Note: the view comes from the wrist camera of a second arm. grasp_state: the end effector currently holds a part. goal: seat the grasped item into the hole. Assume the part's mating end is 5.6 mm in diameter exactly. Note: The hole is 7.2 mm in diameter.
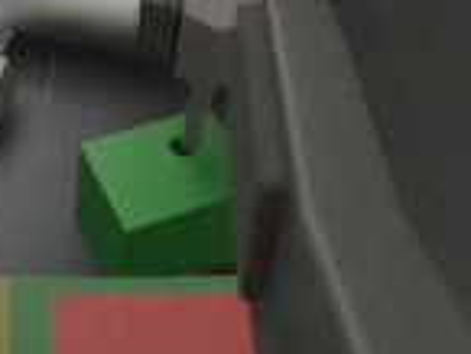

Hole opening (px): (183, 145)
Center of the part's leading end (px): (190, 142)
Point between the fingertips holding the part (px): (208, 48)
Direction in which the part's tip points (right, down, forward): [-0.09, 0.71, 0.70]
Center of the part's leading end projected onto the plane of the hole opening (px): (189, 149)
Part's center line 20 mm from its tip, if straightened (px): (201, 92)

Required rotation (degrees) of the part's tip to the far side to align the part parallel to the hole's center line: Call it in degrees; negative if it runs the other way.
0.0
